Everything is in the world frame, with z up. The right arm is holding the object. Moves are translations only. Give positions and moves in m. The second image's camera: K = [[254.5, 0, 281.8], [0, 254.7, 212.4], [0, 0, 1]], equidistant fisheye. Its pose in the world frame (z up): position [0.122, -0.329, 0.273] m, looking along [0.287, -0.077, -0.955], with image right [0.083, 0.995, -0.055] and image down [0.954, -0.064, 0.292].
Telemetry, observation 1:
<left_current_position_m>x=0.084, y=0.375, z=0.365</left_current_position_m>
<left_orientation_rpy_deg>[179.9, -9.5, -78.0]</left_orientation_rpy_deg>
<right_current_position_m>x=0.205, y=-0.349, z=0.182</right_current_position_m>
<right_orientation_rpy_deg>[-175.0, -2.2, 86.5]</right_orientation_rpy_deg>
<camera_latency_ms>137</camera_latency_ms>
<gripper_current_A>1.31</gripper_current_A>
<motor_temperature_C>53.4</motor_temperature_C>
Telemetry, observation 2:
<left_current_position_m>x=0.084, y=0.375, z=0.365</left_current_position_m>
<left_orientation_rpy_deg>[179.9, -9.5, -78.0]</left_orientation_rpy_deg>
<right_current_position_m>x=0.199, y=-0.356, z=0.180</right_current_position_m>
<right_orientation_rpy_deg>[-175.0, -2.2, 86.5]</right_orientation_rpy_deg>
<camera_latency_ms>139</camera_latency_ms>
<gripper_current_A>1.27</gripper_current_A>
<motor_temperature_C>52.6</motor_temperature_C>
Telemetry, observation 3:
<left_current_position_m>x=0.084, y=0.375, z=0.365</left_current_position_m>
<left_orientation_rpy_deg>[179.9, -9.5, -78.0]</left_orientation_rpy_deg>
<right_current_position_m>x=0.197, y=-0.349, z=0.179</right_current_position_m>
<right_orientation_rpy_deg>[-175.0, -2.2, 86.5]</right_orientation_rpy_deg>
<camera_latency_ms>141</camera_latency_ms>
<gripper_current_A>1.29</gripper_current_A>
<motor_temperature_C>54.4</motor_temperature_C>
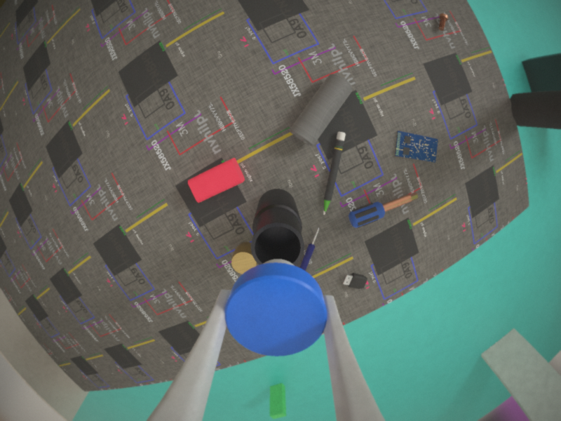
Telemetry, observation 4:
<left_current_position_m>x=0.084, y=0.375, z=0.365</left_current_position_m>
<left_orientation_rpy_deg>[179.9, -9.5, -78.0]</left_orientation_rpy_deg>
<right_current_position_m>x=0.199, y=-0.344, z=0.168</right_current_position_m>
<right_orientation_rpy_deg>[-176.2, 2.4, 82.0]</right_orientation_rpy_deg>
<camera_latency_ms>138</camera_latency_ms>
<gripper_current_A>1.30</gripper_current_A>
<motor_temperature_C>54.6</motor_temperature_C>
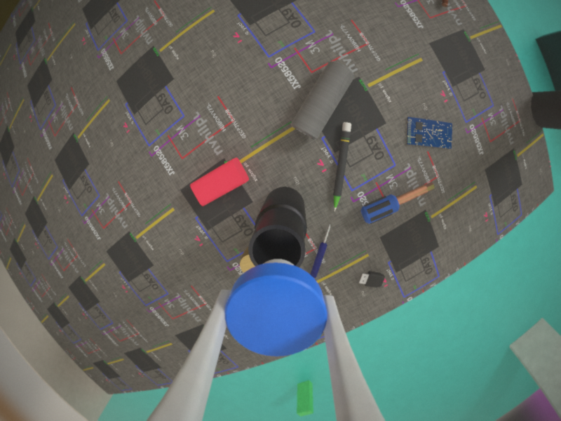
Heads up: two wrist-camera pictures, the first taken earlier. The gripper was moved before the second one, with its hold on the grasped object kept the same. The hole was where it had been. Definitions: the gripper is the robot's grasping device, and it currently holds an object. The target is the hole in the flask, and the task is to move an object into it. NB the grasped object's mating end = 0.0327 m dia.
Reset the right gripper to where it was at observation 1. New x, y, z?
x=0.205, y=-0.349, z=0.182
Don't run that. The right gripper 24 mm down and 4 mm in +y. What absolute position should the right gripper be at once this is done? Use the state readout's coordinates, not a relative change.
x=0.199, y=-0.340, z=0.144
